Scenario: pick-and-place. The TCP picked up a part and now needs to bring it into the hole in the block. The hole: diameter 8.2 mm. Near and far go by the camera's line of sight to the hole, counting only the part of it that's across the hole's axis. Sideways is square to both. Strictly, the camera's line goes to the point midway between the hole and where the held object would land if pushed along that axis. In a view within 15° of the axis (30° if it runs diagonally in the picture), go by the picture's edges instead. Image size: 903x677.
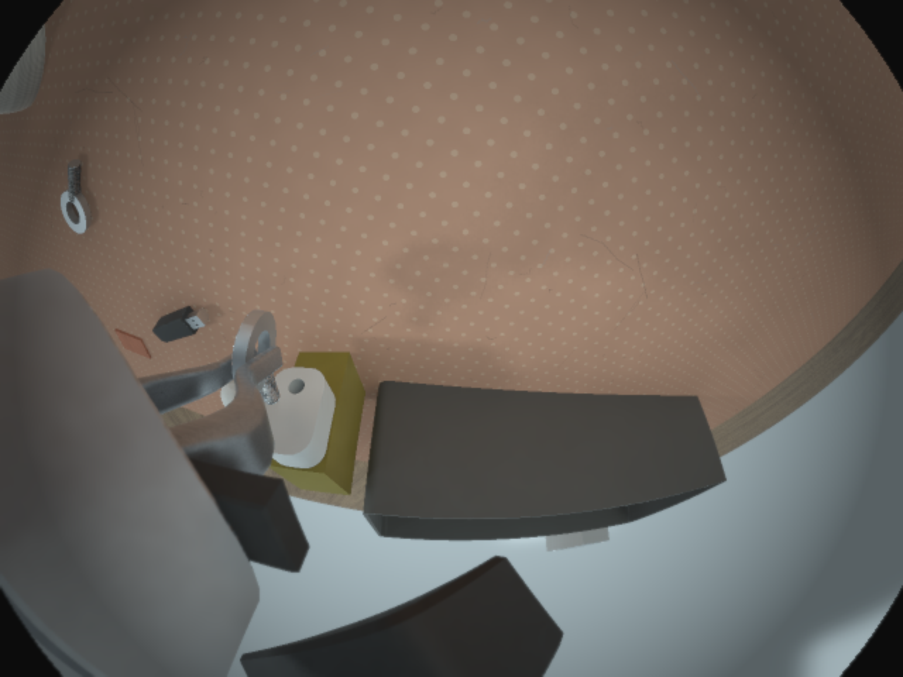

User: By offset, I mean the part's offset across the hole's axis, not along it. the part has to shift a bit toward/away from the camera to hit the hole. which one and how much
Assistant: away, 5.4 mm
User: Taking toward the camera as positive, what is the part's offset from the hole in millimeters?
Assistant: 5.4 mm
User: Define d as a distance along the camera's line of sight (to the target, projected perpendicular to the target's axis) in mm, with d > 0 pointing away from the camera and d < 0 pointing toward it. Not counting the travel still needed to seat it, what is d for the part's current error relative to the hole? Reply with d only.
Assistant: -5.4
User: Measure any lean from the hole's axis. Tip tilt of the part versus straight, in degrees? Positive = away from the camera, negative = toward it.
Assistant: +13°
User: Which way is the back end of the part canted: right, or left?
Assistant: It's canted right.
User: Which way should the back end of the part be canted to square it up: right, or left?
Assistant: It should be canted left.
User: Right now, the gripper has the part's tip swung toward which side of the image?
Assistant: Left
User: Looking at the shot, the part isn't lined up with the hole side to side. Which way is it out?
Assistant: Left
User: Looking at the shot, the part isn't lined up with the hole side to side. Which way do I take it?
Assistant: Right
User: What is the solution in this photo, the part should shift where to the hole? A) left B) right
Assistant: B
